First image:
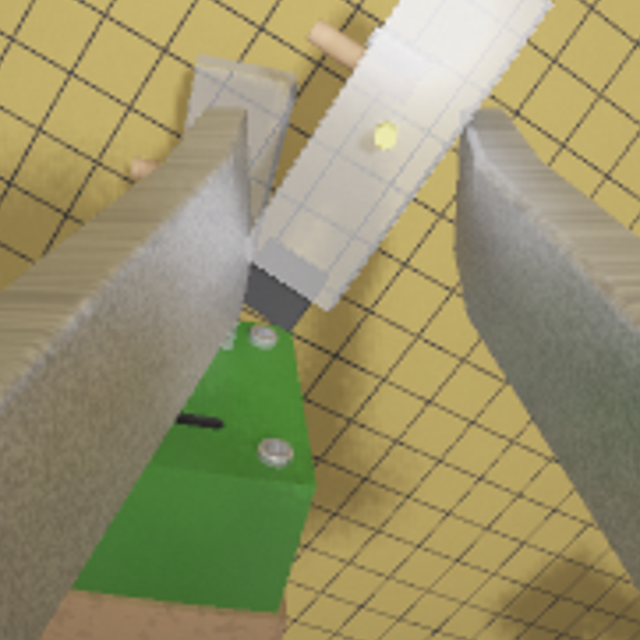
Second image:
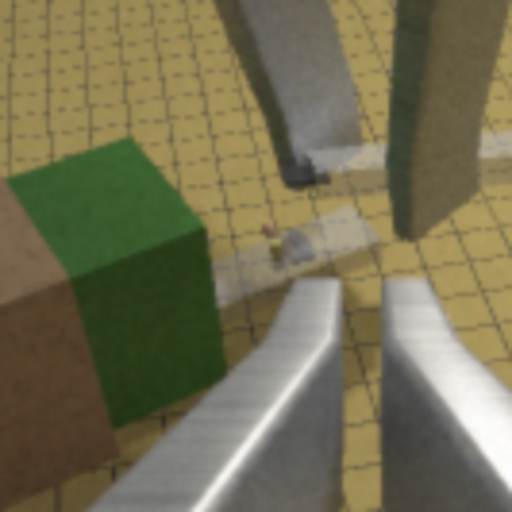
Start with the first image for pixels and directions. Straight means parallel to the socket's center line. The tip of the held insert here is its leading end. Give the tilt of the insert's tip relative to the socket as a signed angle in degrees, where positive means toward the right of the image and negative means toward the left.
-20°
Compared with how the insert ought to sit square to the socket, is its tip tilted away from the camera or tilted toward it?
Toward it
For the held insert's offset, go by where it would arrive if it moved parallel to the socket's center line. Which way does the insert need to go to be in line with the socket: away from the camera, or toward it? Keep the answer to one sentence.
It needs to go away from the camera.
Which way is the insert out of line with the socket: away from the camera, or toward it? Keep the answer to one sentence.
It is out of line toward the camera.
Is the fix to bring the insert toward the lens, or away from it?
Away from the lens, 5 mm.
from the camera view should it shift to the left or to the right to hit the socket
to the left
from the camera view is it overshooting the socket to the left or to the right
to the right
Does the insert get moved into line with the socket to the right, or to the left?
left
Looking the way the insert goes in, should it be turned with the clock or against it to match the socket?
Against it
